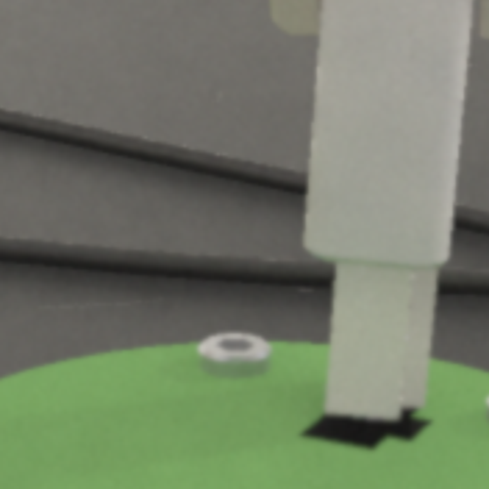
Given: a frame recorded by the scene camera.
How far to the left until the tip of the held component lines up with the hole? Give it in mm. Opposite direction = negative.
0.2
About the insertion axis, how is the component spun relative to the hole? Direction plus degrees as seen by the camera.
CCW 20°
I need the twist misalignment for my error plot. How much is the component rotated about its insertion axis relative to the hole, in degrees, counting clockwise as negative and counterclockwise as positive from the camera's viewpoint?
20°
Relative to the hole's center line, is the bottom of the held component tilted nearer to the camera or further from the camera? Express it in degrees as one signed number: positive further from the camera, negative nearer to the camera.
1
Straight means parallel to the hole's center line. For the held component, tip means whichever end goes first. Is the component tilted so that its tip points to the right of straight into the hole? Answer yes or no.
no
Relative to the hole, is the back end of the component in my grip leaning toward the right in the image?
Yes
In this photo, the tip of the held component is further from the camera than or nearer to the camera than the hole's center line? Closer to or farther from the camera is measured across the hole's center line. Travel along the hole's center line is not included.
further
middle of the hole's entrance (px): (362, 419)
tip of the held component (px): (365, 393)
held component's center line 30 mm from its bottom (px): (392, 77)
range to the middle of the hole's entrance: 23.9 cm
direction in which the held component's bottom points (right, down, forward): [-0.11, 0.93, 0.34]
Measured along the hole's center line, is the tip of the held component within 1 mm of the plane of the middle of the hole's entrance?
yes
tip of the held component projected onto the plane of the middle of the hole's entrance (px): (364, 402)
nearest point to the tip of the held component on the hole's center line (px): (362, 410)
